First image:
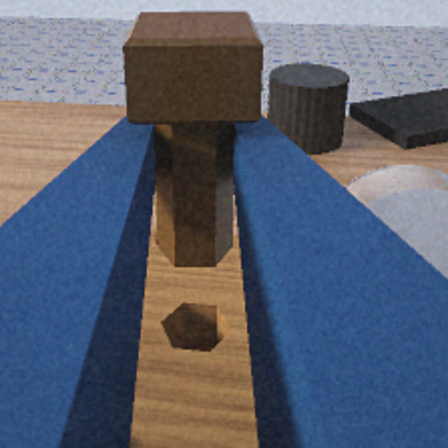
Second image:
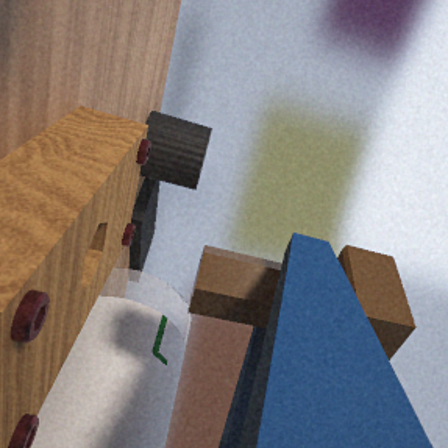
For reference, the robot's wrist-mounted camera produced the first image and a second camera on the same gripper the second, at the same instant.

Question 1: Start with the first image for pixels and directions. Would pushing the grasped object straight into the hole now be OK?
Not yet. Roll the grasped object 8 deg clockwise, as seen from its back end. Then slide it straight in.
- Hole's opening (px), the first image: [195, 325]
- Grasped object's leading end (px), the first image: [195, 246]
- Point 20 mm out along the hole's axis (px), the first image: [195, 252]
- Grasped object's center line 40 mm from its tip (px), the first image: [193, 61]
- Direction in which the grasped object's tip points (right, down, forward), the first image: [0.01, 0.92, 0.40]
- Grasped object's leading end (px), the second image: [196, 277]
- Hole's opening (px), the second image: [94, 254]
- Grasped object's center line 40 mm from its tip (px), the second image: [360, 313]
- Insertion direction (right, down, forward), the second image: [-0.94, -0.25, -0.22]
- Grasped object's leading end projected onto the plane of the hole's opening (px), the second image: [94, 255]
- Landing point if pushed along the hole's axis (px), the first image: [195, 326]
